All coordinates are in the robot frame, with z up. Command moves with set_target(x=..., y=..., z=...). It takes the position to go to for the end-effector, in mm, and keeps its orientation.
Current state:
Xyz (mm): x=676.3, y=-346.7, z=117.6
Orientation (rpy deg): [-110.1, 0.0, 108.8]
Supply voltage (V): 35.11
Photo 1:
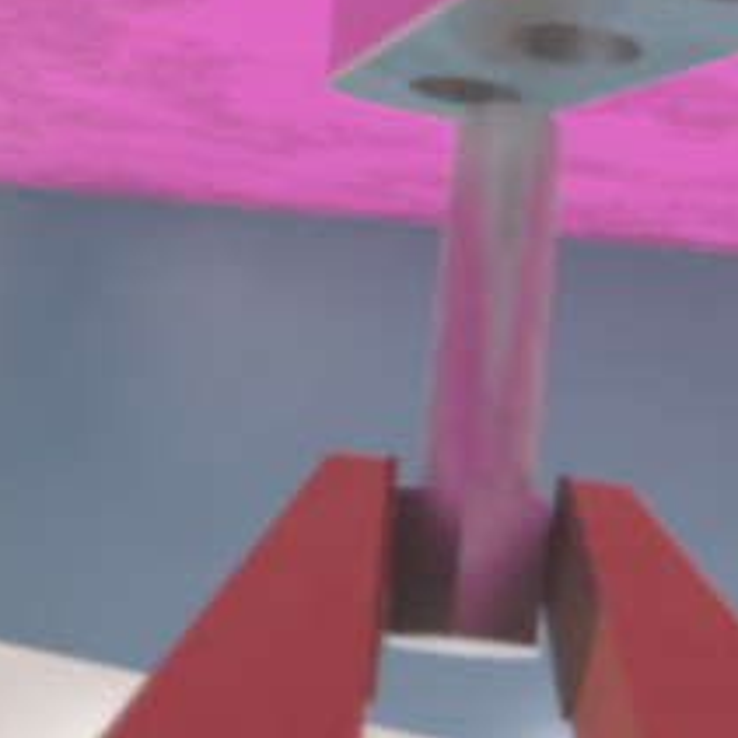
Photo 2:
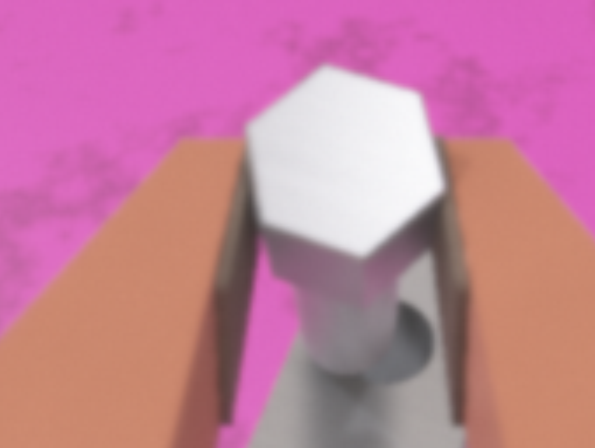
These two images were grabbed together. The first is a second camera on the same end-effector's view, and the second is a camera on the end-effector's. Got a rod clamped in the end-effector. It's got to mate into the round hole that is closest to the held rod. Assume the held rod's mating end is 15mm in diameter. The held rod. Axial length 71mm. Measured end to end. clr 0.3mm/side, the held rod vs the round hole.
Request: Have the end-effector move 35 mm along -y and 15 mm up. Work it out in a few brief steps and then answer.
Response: Now at x=676.3, y=-346.7, z=117.6
Move by x=0.0, y=-35.0, z=15.0
x: 676.3 + 0.0 = 676.3
y: -346.7 - 35.0 = -381.7
z: 117.6 + 15.0 = 132.6
=> set_target(x=676.3, y=-381.7, z=132.6)
